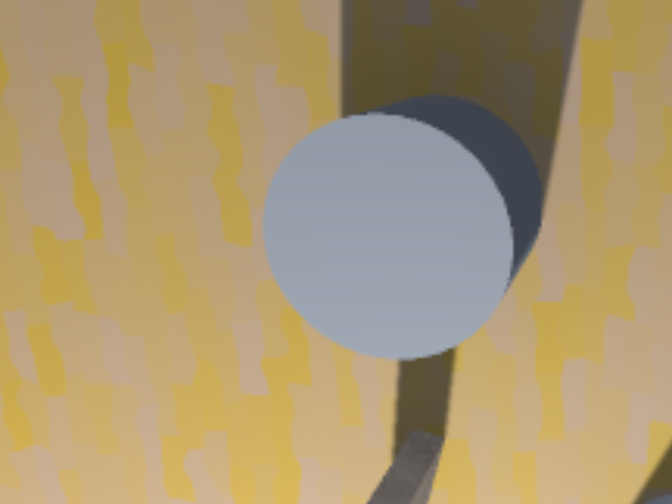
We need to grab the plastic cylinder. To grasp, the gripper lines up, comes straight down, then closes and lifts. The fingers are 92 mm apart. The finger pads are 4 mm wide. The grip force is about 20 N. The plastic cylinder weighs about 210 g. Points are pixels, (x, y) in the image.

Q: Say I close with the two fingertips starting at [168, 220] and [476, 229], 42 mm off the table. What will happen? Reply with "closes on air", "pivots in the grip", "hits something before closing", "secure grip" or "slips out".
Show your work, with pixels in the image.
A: Way in: a finger hits the plastic cylinder at [460, 238].
Answer: hits something before closing
